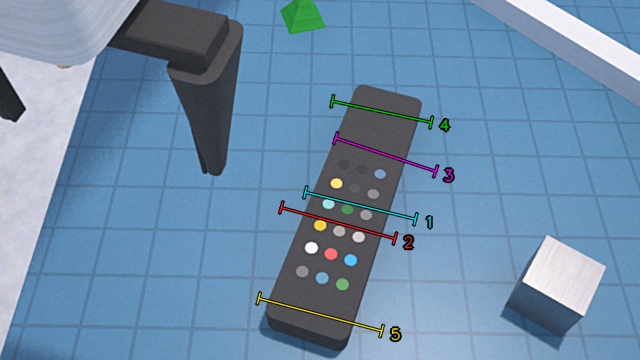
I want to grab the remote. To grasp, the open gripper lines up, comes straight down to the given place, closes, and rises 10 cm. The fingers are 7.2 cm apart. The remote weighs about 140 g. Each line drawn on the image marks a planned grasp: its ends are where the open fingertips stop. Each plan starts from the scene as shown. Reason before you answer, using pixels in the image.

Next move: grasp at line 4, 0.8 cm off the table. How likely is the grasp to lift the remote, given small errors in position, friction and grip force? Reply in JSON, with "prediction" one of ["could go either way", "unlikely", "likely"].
Open fingertips: [332, 101] and [431, 122]
Way in: clear.
The fingers overlap it by 1.1 cm from their tips.
Width at the pads: 4.8 cm
Once gripped, the pads press on it head-on.
Weight: about 140 g
Center of mass: [351, 202], 8.1 cm horizontally from the middle of where it's gripped
The pads can hold that.
Answer: {"prediction": "likely"}

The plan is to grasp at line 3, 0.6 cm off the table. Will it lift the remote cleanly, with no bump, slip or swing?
Open fingertips: [335, 138] and [435, 171]
Way in: clear.
The fingers overlap it by 1.4 cm from their tips.
Width at the pads: 4.8 cm
Once gripped, the pads press on it head-on.
Weight: about 140 g
Center of mass: [351, 202], 4.7 cm horizontally from the middle of where it's gripped
The pads can hold that.
Answer: Yes.
